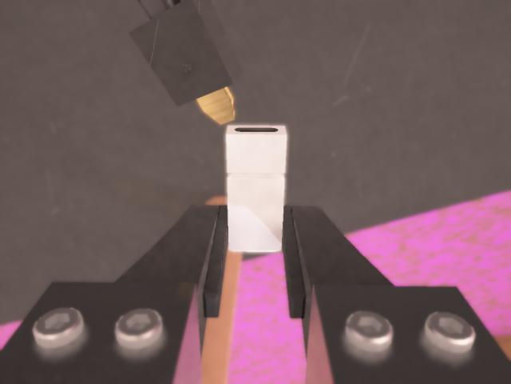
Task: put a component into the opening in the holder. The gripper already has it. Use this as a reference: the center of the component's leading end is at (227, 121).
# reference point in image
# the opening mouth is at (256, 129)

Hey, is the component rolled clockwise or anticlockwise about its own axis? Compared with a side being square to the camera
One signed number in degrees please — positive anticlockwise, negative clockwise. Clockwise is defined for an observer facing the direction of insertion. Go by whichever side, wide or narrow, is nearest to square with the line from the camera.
-34
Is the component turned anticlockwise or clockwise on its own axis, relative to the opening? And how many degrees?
22° clockwise
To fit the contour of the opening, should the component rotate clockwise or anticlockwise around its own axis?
anticlockwise
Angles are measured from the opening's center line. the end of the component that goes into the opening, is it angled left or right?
right
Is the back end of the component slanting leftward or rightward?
It slants leftward.
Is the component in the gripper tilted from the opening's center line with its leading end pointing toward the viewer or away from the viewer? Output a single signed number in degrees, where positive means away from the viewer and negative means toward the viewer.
1
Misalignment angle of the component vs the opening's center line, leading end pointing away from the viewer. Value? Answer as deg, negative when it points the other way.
1
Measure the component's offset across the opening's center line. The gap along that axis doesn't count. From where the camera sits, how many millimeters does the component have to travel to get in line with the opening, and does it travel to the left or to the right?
5 mm, to the right
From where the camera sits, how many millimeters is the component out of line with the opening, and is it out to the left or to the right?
5 mm, to the left
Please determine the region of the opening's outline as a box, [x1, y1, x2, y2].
[236, 128, 276, 131]
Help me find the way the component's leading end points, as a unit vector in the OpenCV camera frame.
[0.45, 0.78, 0.44]
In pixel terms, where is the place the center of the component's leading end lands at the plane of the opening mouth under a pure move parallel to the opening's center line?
(227, 129)
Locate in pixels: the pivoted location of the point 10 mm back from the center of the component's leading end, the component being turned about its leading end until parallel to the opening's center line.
(226, 58)
